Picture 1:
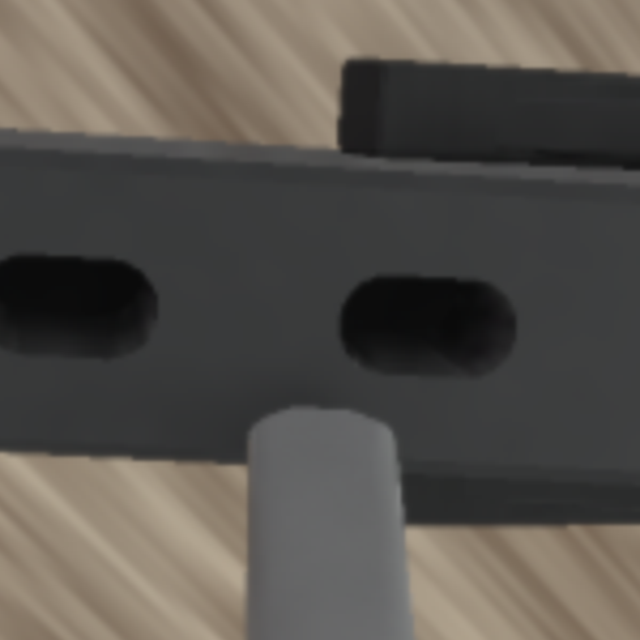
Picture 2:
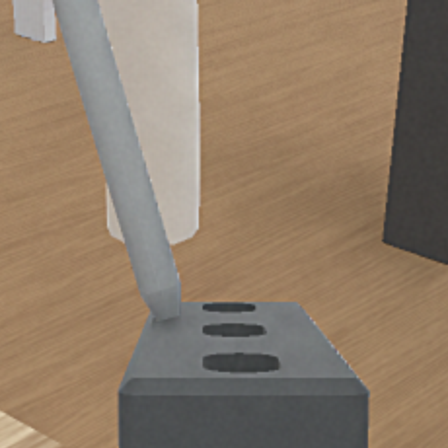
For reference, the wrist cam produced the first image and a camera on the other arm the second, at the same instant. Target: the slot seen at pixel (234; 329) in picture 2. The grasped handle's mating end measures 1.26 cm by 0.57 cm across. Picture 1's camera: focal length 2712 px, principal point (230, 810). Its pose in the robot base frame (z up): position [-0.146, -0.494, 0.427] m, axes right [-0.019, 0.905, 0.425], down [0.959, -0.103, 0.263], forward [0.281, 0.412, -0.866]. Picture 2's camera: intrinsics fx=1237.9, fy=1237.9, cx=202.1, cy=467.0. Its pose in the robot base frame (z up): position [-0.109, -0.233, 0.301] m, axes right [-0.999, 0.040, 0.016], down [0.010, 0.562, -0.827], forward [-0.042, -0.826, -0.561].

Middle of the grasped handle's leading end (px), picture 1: (321, 427)
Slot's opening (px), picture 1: (428, 327)
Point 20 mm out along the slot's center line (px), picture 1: (463, 355)
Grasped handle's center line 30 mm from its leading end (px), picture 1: (328, 591)
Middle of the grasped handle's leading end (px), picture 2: (169, 317)
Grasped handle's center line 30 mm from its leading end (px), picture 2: (106, 104)
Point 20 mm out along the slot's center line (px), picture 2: (235, 175)
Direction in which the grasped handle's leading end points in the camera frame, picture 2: [0.28, 0.95, 0.16]
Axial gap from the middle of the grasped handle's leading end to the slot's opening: 0.8 mm
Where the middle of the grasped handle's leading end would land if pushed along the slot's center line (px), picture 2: (169, 322)
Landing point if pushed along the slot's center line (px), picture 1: (320, 425)
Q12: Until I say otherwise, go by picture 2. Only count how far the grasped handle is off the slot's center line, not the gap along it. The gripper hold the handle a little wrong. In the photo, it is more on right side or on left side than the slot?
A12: Left side
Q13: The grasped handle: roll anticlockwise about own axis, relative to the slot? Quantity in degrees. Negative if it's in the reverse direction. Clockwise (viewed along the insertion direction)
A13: 1
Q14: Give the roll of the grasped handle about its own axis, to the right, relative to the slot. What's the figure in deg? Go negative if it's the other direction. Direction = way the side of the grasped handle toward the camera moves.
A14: 1
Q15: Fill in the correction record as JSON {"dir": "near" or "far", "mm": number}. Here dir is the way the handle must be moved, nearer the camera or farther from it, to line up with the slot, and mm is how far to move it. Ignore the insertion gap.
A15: {"dir": "near", "mm": 8.6}
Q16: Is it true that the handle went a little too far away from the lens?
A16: Yes
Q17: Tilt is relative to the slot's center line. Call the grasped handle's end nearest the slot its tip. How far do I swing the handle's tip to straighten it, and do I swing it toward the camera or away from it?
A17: 3°, away from the camera
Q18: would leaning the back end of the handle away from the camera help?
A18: no
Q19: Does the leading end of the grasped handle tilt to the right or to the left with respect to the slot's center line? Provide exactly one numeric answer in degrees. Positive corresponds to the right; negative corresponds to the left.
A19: 16
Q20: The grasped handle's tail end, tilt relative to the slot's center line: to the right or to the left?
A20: Left
